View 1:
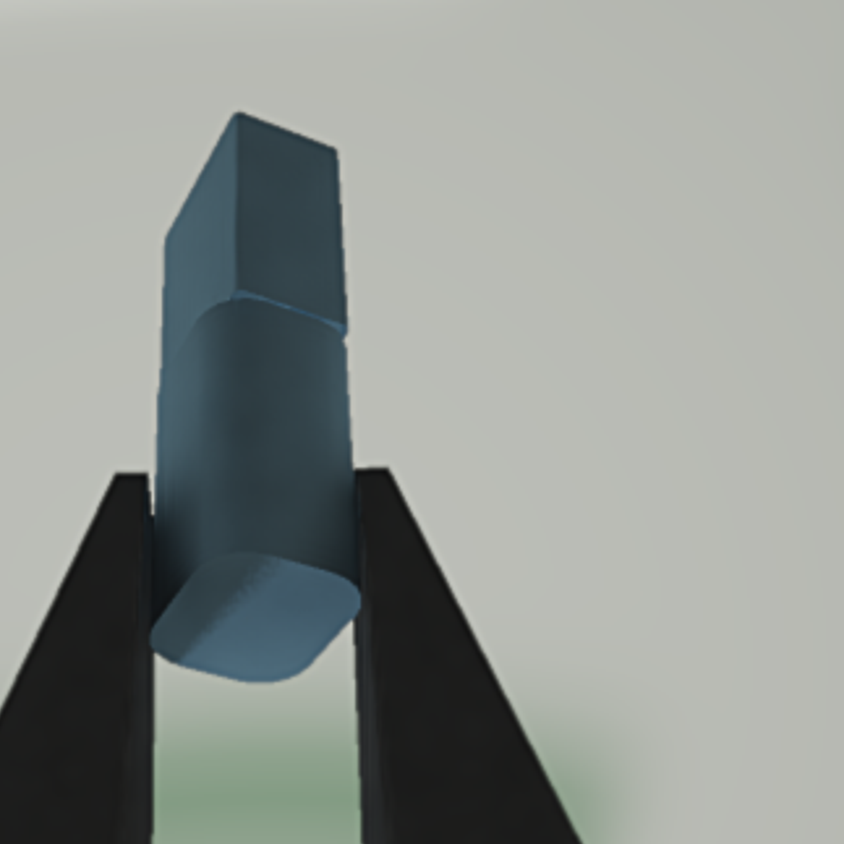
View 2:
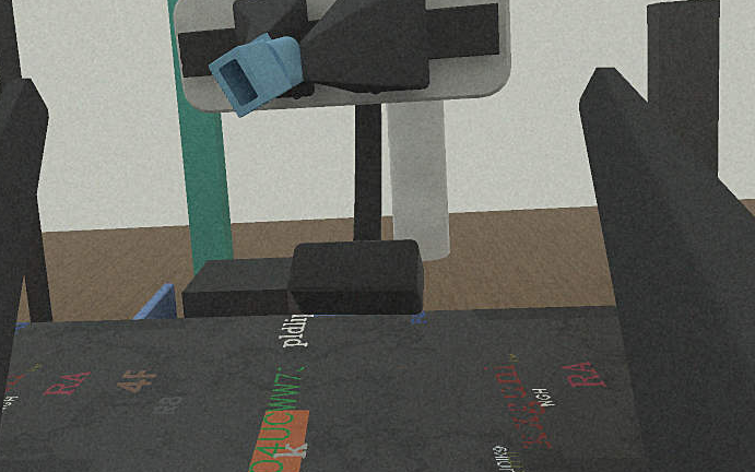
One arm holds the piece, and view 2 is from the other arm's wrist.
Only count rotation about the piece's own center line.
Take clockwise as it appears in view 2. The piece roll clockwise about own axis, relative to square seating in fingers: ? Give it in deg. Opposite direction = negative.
-26.2

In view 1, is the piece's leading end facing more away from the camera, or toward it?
away

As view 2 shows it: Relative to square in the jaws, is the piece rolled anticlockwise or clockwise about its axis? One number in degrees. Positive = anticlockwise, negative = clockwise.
26.2

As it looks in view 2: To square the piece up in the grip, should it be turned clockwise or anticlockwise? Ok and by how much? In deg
26.2° clockwise
